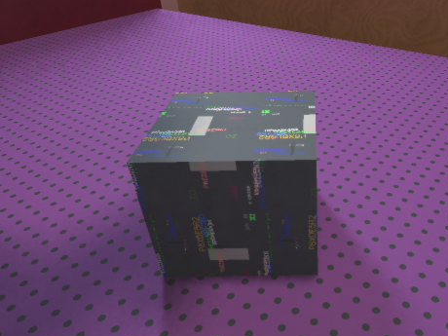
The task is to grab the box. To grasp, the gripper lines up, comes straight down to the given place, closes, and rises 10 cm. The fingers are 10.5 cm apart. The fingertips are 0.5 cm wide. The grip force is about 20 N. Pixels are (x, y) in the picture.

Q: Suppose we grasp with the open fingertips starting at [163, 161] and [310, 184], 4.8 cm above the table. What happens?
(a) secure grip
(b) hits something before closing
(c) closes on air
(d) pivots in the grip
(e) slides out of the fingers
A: b
